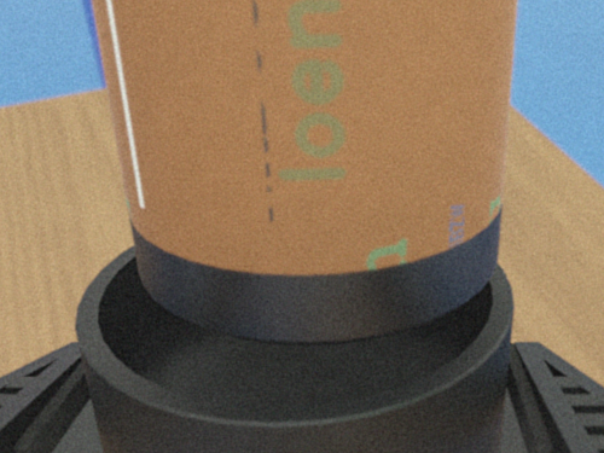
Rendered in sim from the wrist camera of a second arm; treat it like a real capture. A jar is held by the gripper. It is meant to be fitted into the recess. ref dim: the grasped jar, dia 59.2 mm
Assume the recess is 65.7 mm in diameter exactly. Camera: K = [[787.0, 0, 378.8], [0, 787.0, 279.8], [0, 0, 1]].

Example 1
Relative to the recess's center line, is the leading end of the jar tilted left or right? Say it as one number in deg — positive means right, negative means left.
0
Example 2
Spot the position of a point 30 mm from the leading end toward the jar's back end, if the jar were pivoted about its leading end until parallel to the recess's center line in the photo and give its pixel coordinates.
(313, 79)
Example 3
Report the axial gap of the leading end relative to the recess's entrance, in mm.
5 mm
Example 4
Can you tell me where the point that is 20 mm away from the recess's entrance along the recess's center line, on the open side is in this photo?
(292, 176)
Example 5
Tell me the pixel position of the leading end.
(321, 255)
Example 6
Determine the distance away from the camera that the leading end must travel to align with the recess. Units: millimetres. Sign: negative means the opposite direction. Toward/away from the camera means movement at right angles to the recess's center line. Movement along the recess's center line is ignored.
-1
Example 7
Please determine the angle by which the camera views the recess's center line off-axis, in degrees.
60 degrees
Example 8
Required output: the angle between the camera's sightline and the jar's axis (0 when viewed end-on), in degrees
63 degrees
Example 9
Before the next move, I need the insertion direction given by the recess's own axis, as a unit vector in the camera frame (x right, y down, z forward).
[0.00, 0.87, 0.49]
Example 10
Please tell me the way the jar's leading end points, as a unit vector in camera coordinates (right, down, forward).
[0.01, 0.88, 0.48]
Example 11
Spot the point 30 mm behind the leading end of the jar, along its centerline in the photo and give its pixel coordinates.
(312, 78)
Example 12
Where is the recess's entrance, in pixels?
(299, 285)
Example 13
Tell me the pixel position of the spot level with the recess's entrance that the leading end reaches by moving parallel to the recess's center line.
(322, 280)
